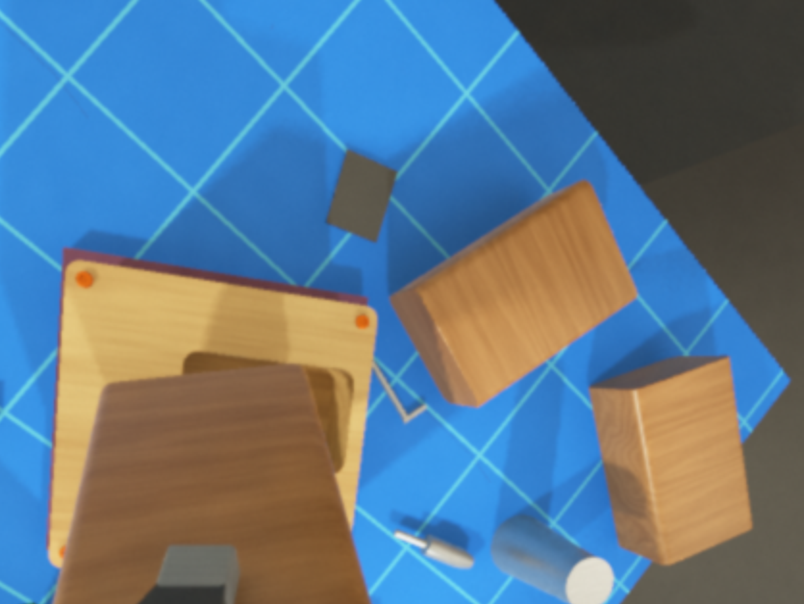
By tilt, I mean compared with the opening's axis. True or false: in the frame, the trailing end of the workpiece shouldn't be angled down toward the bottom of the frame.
True
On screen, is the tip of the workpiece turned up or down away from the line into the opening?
up
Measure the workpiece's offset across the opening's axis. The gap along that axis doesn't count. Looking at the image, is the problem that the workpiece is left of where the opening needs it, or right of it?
It's left of it.
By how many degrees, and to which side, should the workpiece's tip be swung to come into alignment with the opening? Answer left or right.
2 degrees, left
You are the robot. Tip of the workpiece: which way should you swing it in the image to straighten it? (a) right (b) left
b
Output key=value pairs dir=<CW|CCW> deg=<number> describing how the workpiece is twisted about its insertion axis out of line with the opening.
dir=CCW deg=14
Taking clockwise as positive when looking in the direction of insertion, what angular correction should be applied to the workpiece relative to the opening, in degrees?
14°
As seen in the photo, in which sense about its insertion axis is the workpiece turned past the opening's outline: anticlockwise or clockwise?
anticlockwise
